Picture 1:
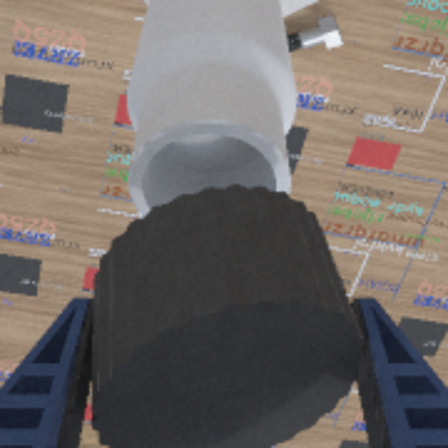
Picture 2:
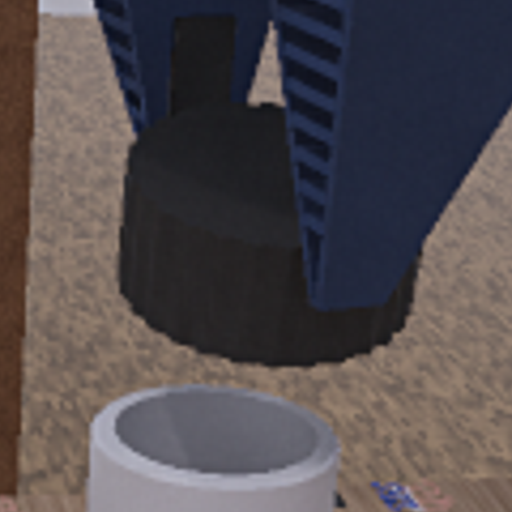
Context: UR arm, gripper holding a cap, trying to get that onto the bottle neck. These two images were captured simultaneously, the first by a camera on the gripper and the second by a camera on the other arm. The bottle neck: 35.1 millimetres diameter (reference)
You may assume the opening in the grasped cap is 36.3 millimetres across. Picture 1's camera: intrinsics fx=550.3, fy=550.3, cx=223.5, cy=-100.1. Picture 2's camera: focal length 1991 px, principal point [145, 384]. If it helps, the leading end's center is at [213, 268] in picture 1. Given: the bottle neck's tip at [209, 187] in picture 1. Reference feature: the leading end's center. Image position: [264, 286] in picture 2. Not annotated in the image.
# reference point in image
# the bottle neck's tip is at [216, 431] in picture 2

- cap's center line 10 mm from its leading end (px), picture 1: [224, 332]
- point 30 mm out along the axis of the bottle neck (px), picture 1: [204, 339]
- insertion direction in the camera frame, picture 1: [0.00, -0.34, 0.94]
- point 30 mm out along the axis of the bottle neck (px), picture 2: [233, 228]
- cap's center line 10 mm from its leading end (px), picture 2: [272, 222]
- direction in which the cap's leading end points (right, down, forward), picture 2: [-0.08, 0.82, 0.56]
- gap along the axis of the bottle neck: 22 mm
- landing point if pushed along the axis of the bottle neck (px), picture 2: [250, 430]
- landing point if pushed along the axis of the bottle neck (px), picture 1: [215, 169]
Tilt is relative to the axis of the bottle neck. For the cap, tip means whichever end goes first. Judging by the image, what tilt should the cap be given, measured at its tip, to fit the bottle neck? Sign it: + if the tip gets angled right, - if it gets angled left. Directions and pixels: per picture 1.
11.1°
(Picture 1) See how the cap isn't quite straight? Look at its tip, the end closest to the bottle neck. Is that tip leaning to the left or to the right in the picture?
Left
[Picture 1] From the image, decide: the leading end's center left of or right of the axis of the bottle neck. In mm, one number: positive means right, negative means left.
1
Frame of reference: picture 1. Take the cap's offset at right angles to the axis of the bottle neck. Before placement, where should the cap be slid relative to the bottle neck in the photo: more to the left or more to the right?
It should be slid more to the left.
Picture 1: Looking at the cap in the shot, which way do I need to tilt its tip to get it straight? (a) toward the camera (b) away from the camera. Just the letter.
b
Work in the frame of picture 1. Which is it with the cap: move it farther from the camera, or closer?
Move it farther from the camera, 5 mm.
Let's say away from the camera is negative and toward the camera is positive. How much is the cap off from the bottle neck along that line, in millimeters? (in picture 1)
+5 mm
